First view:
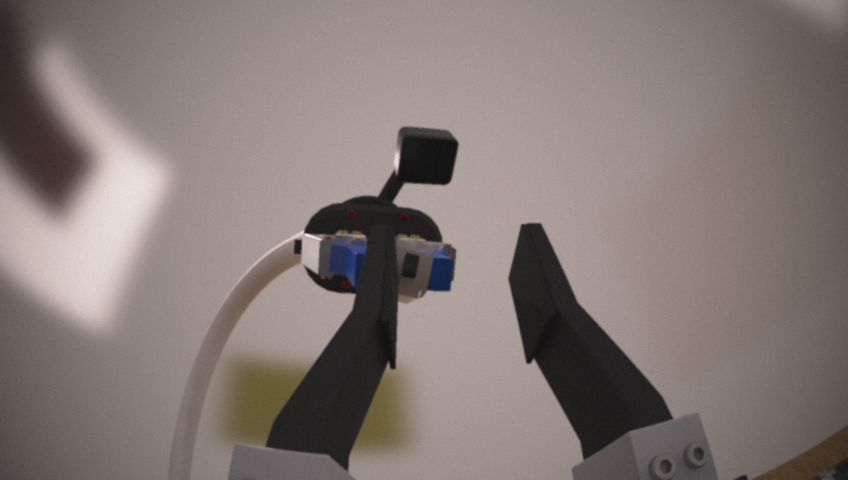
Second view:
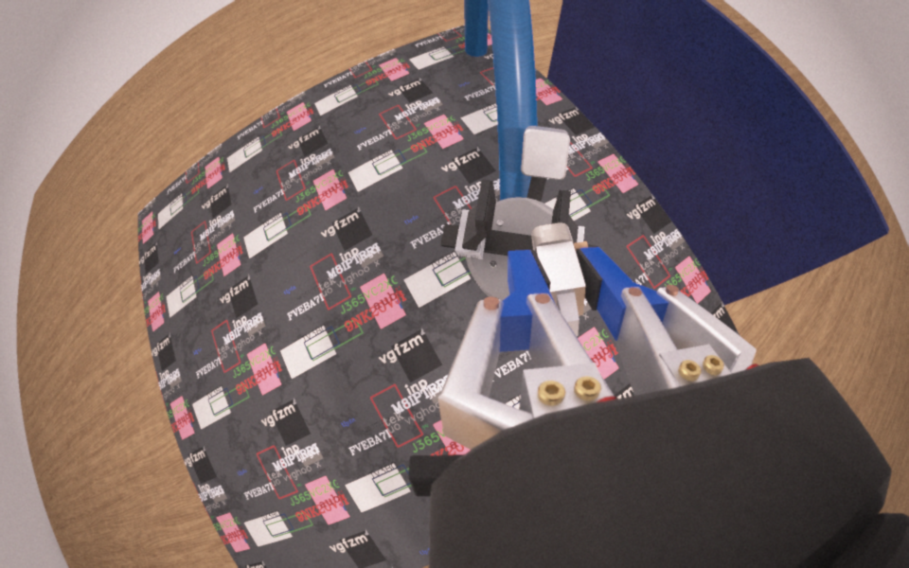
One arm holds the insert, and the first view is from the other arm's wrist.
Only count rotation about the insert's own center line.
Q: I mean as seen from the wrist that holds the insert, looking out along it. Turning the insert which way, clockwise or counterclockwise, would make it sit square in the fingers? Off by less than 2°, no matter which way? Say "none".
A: clockwise
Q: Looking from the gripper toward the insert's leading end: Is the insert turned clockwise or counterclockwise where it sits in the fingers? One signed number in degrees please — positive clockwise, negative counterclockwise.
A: -12
